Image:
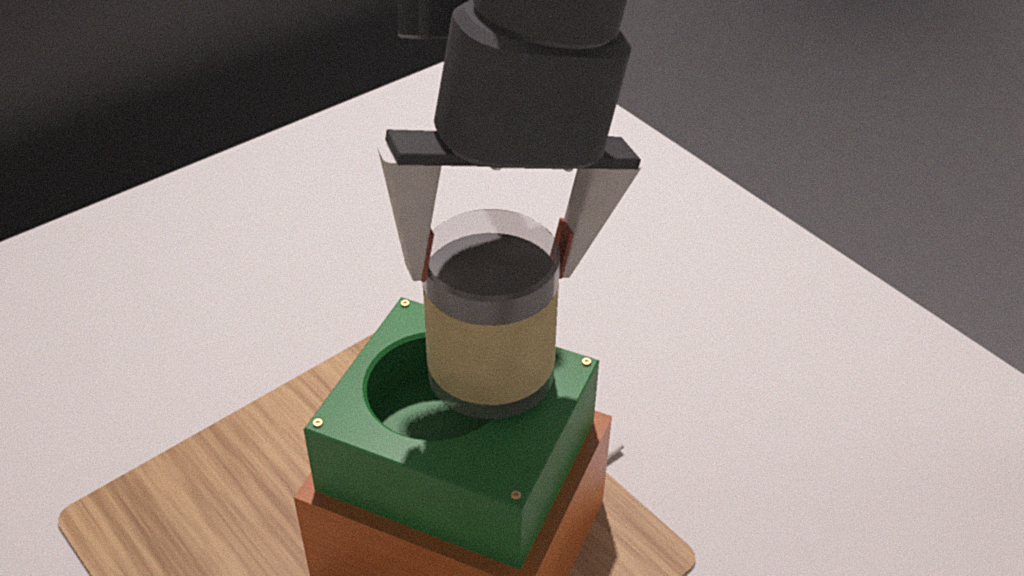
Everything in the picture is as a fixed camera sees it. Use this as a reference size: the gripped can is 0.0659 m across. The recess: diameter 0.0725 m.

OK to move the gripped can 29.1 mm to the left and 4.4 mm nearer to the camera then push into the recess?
Yes. It's already straight, so go ahead.
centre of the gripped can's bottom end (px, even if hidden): [491, 372]
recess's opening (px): [435, 383]
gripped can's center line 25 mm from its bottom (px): [491, 339]
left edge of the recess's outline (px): [366, 385]
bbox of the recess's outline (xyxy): [366, 333, 505, 437]
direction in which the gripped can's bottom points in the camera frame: [-0.01, 0.73, 0.68]
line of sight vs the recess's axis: 42 deg
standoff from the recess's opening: 1.9 mm
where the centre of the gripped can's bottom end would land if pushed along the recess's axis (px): [491, 375]
